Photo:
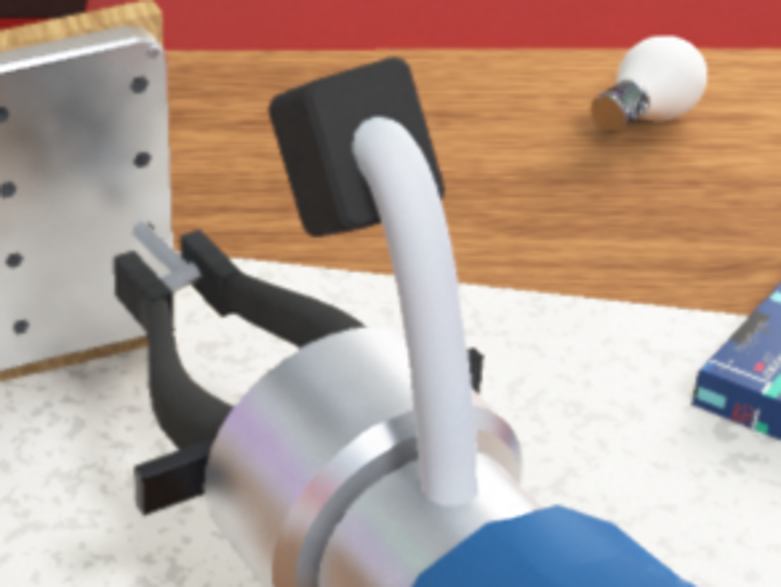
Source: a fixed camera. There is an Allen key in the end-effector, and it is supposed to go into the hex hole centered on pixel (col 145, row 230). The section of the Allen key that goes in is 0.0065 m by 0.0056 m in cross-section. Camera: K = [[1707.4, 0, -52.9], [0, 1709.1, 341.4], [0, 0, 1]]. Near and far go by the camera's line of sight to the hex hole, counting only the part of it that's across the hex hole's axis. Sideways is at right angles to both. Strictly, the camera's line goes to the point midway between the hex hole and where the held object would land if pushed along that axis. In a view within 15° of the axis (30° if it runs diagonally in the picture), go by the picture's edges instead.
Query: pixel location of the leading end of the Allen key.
(140, 229)
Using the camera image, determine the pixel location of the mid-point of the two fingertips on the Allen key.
(157, 262)
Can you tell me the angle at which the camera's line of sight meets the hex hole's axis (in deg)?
38°
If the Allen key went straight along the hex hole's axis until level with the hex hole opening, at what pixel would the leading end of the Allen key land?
(129, 212)
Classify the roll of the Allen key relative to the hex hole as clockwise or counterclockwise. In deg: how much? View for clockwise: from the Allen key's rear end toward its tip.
Can't tell exactly from this view: probably between 16° clockwise and 26° counterclockwise. I'd look again from closer, or from another side.
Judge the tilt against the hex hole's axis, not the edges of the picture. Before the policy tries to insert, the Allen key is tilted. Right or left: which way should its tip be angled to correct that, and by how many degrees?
Right, 8 degrees
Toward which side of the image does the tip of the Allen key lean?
Left
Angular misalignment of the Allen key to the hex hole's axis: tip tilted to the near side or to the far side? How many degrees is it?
far side, 1°
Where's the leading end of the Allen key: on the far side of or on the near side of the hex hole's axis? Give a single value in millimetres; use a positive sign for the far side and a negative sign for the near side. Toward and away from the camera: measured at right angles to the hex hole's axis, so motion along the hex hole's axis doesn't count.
-10.1
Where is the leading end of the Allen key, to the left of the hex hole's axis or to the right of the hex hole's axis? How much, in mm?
left, 1.3 mm
